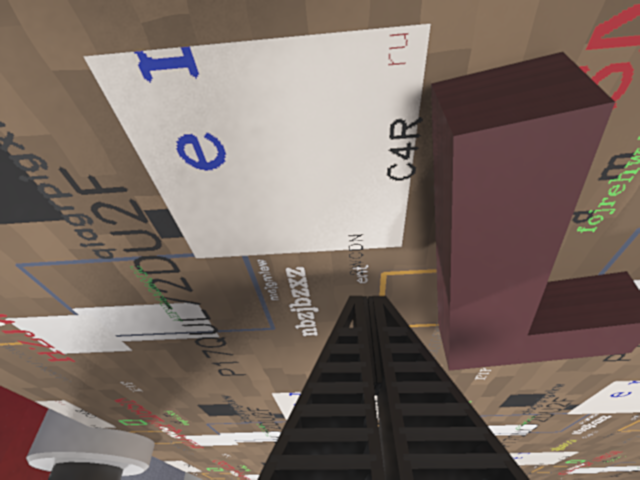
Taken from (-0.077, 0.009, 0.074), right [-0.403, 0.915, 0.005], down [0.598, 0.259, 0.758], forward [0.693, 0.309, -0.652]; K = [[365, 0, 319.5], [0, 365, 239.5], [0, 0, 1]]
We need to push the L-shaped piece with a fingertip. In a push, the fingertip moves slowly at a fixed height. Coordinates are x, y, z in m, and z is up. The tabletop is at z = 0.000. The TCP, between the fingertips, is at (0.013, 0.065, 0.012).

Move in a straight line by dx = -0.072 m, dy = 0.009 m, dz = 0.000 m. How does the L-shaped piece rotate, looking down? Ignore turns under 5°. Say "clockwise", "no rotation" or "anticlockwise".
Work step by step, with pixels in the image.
The push goes from (366, 303) to (584, 139).
In the image, it goes mostly right.
The center of mass is at (511, 282). Projected to the push's height, it's at (514, 288).
The push's line passes above the center of mass.
Pushing right, above the center of mass, turns it clockwise.
Answer: clockwise

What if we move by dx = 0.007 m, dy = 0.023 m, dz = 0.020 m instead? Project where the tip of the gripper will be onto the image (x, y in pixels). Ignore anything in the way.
(422, 383)

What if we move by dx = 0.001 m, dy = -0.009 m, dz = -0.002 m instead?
(340, 294)
